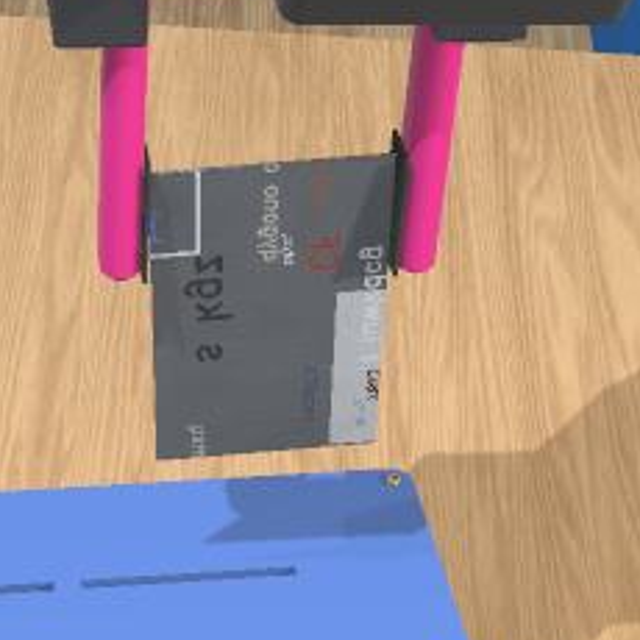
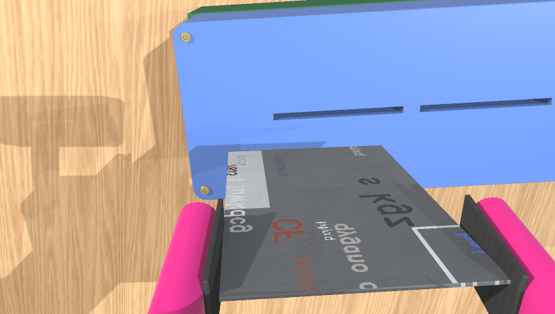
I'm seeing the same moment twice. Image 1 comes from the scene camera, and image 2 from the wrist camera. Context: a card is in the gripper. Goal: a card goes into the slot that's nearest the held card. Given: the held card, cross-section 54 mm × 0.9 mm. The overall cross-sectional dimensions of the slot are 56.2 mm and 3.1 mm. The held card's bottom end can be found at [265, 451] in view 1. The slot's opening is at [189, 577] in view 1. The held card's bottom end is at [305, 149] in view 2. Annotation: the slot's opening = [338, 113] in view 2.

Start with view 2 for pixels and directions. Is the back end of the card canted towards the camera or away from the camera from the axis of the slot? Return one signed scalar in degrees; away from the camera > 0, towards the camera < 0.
-2
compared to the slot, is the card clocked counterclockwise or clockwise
clockwise
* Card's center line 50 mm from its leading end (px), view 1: [269, 292]
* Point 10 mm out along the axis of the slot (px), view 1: [191, 549]
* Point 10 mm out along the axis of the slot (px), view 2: [341, 120]
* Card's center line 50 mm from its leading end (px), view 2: [332, 208]
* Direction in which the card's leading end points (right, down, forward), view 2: [-0.08, -0.31, 0.95]
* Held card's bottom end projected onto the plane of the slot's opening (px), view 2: [299, 115]
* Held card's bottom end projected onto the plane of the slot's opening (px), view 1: [252, 573]
